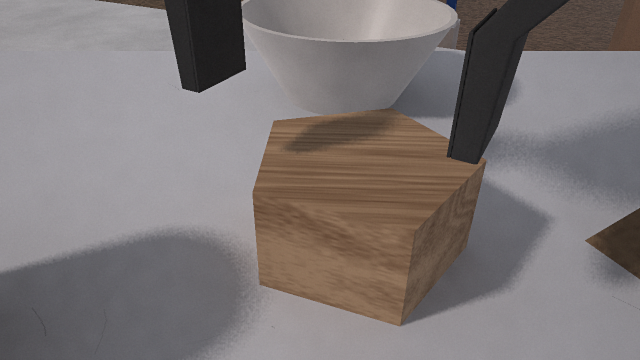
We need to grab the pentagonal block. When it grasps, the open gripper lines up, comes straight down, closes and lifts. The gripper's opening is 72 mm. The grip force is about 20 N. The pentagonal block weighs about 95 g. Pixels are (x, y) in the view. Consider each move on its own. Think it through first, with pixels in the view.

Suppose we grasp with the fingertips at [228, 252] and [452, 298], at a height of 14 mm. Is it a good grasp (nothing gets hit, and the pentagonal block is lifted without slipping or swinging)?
Way in: clear.
The fingers overlap it by 25 mm from their tips.
Width at the pads: 56 mm
Once gripped, the pads press on it about 20° from head-on.
Weight: about 95 g
Center of mass: [359, 201], 31 mm horizontally from the middle of where it's gripped
The pads can hold that.
Answer: Yes.

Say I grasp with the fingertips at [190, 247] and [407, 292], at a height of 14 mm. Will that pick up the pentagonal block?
Way in: a finger hits the pentagonal block at [418, 228].
Answer: No.

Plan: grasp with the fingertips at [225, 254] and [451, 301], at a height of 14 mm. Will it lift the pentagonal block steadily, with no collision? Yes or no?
Way in: clear.
The fingers overlap it by 24 mm from their tips.
Width at the pads: 55 mm
Once gripped, the pads press on it about 20° from head-on.
Weight: about 95 g
Center of mass: [359, 201], 31 mm horizontally from the middle of where it's gripped
The pads can hold that.
Answer: Yes

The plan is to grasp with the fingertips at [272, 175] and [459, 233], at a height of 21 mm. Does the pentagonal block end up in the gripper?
Way in: a finger hits the pentagonal block at [286, 124].
Answer: No

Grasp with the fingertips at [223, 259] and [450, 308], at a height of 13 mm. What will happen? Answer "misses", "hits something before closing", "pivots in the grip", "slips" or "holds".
Way in: clear.
The fingers overlap it by 25 mm from their tips.
Width at the pads: 54 mm
Once gripped, the pads press on it about 20° from head-on.
Weight: about 95 g
Center of mass: [359, 201], 32 mm horizontally from the middle of where it's gripped
The pads can hold that.
Answer: holds
